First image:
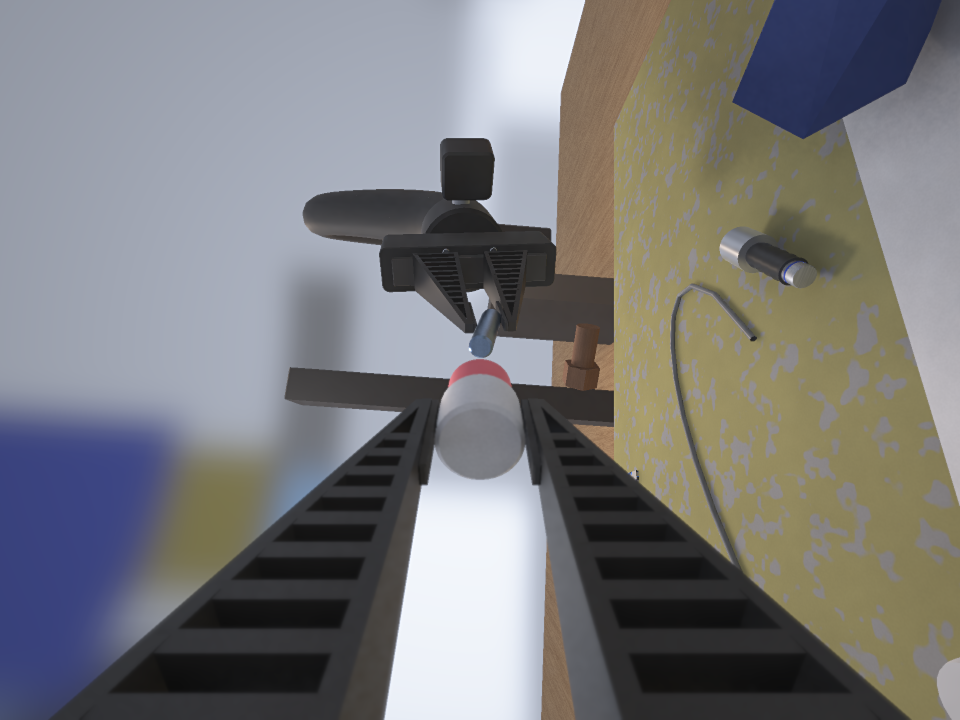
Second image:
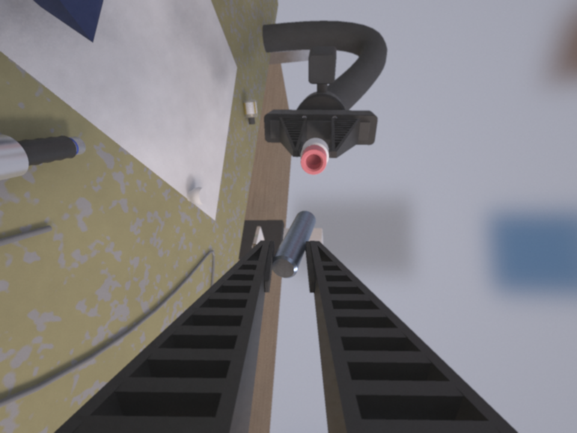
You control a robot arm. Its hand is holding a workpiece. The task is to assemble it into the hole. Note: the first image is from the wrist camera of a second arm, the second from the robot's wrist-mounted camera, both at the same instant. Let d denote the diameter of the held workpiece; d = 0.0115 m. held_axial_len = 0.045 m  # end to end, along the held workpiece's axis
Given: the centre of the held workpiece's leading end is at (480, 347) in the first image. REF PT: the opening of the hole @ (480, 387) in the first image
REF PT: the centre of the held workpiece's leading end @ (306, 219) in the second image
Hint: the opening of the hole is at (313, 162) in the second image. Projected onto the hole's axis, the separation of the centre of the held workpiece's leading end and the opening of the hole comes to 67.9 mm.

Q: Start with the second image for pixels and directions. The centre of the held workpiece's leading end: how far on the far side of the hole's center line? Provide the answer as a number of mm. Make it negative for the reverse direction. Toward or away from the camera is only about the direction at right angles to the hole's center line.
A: 11.8

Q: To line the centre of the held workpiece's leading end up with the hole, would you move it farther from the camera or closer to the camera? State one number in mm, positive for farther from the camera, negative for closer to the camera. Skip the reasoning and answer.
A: -11.8

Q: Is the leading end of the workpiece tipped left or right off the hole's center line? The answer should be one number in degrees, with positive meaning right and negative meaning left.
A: 8
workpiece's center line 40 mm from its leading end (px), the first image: (490, 321)
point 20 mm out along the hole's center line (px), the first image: (480, 363)
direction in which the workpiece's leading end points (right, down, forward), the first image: [-0.13, 0.39, -0.91]
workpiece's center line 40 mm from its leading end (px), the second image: (286, 261)
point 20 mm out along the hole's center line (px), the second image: (312, 170)
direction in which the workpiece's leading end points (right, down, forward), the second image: [0.26, -0.44, 0.86]
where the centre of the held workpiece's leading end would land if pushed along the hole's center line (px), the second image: (312, 177)
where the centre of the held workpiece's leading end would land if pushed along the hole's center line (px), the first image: (480, 420)

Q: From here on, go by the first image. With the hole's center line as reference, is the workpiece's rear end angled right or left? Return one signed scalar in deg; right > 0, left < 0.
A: 8

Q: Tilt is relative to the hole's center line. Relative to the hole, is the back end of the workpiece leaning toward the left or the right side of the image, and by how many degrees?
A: Toward the right side, 8 degrees
